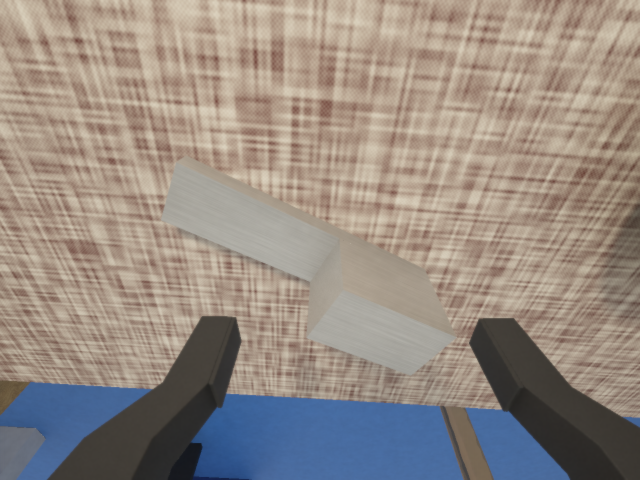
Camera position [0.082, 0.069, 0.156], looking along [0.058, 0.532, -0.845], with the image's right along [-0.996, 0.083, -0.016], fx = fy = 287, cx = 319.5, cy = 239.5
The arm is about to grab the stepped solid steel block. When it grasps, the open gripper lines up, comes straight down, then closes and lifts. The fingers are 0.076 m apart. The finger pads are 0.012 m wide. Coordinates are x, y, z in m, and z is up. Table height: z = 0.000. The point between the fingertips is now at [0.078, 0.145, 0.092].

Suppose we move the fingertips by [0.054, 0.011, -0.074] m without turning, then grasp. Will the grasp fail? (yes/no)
yes

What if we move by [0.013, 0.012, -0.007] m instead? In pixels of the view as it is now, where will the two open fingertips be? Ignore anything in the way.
[218, 337] and [423, 339]

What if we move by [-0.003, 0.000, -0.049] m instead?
[271, 246] and [434, 247]
